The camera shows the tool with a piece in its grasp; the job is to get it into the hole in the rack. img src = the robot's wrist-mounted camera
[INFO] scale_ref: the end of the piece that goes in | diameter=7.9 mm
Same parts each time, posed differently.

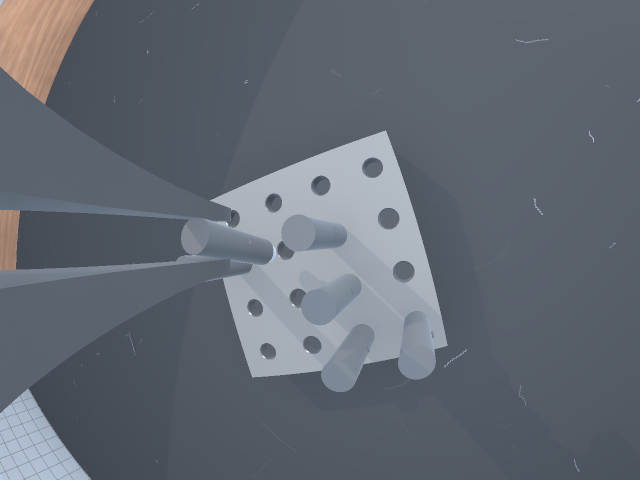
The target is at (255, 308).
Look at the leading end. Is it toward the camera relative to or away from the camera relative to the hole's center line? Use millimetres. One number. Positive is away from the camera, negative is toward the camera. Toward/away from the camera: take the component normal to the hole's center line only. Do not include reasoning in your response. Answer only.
-22

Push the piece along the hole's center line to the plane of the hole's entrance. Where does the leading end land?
(279, 252)

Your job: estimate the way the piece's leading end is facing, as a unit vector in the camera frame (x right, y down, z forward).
[0.29, 0.15, 0.95]

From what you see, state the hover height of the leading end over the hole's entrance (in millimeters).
11 mm

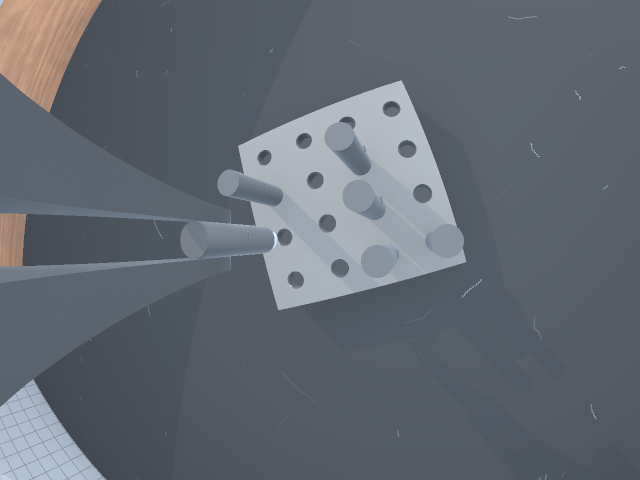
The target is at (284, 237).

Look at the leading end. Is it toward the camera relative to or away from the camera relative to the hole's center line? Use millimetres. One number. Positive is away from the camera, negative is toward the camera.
-6

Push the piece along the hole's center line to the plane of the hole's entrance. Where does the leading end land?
(294, 239)

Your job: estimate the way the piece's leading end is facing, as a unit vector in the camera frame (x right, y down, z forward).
[0.31, 0.00, 0.95]

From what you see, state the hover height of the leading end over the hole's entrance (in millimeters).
27 mm

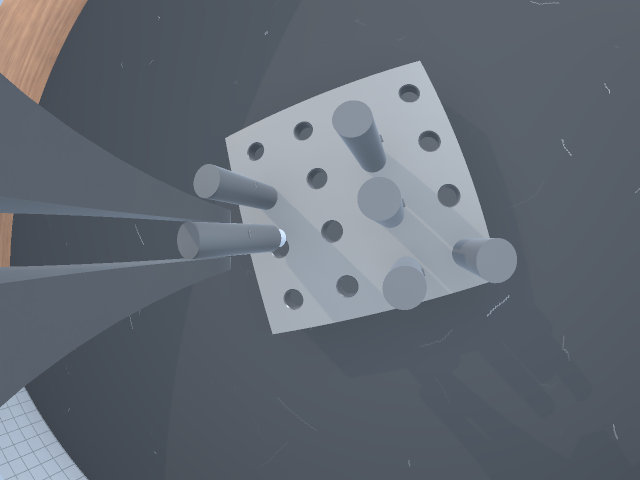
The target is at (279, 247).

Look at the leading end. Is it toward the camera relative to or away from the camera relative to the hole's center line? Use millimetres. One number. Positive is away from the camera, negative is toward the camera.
-1

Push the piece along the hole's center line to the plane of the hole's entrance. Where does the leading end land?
(280, 238)

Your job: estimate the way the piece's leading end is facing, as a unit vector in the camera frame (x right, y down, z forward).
[0.44, -0.02, 0.90]

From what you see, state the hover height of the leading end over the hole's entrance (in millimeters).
2 mm

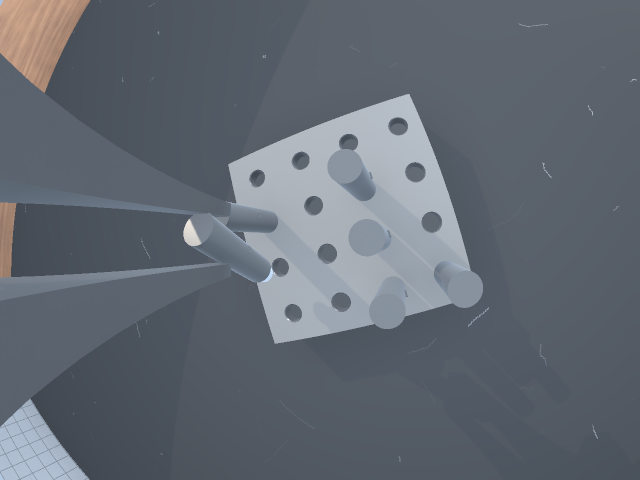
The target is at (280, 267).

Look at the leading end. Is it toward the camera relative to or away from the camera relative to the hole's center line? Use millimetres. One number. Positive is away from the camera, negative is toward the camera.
0

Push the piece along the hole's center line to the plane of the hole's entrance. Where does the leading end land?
(280, 270)

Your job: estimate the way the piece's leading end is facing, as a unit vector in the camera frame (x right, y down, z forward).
[0.25, 0.37, 0.90]

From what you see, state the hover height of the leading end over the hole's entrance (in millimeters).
17 mm

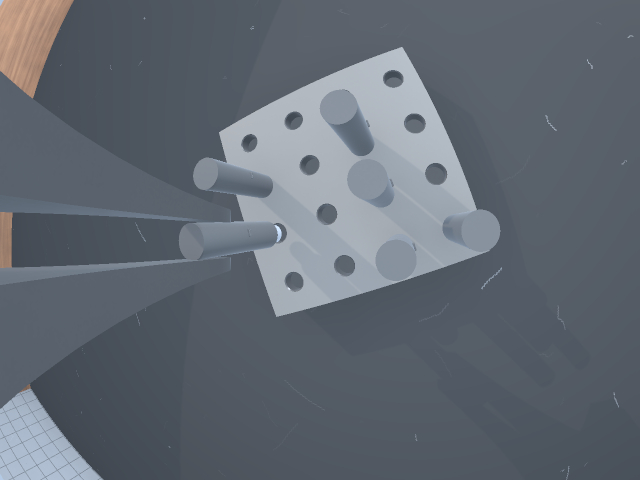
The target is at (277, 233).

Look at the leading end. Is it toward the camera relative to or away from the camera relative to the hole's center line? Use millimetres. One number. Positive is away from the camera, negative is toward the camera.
-2

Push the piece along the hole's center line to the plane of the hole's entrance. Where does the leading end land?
(280, 233)

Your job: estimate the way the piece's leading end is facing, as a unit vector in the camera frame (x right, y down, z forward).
[0.37, -0.07, 0.93]

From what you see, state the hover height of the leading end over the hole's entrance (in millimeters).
7 mm

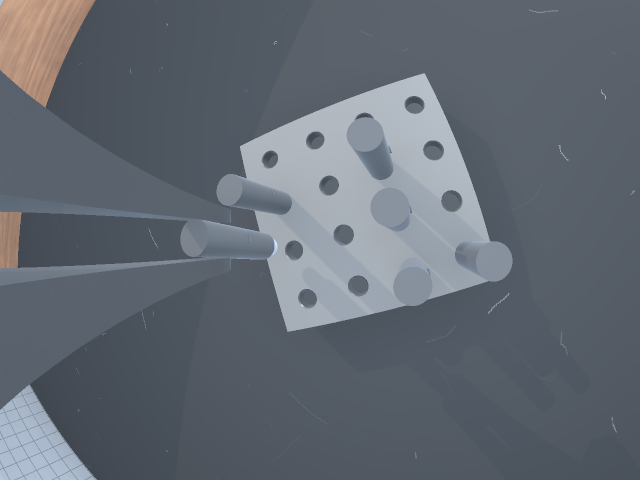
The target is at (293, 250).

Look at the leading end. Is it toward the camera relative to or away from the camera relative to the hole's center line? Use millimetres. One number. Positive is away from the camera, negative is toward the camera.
6

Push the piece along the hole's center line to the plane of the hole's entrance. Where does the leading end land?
(281, 246)

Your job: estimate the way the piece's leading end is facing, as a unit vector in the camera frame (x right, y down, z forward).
[0.31, 0.08, 0.95]

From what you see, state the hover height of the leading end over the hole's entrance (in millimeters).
12 mm

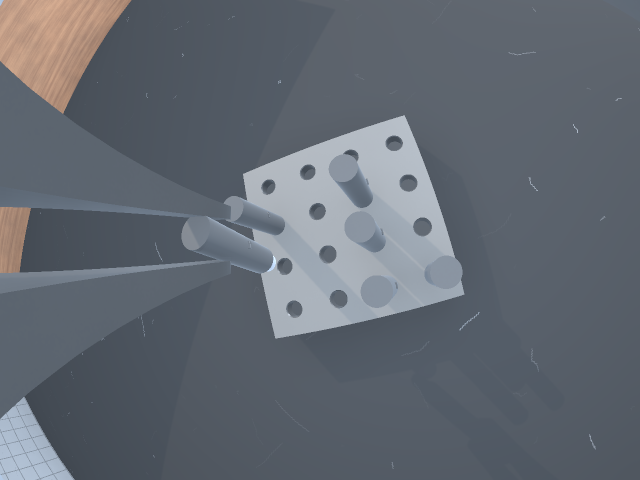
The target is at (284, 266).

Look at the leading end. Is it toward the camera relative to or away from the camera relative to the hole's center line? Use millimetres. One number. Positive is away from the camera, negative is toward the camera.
-6

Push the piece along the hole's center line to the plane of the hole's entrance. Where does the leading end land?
(294, 265)

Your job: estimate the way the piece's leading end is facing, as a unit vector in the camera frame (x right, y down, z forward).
[0.29, 0.25, 0.92]

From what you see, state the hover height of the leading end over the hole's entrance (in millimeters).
30 mm

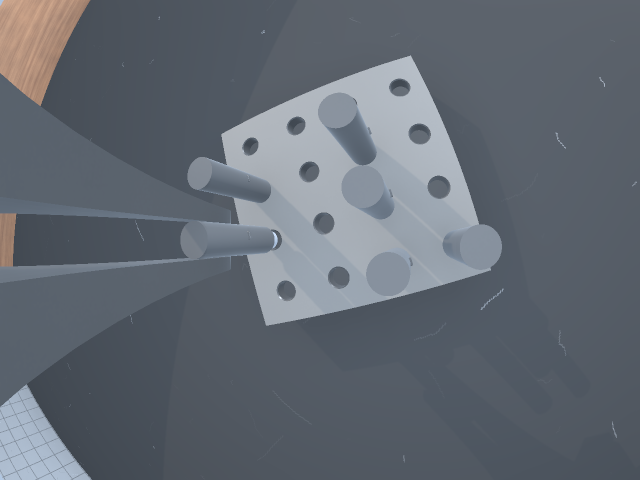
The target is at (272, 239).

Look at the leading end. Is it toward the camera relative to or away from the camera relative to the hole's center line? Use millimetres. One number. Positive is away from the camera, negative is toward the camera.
0

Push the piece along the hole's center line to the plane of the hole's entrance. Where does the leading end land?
(272, 239)

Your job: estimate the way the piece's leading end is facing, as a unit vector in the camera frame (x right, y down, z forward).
[0.31, 0.00, 0.95]

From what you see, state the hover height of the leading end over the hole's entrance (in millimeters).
2 mm
